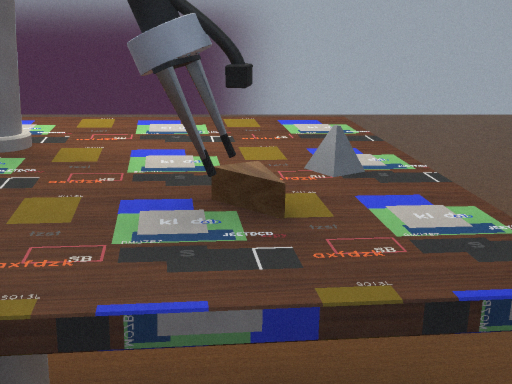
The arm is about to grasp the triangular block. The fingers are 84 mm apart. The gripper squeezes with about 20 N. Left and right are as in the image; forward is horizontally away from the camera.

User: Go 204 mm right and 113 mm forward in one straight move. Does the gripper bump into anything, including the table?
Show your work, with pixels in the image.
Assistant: Path of the gripper's tip: (223, 165) to (389, 148)
Height above the table: 38 mm to 38 mm
After 27 mm, a finger hits the triangular block at (236, 172).
Answer: Yes.
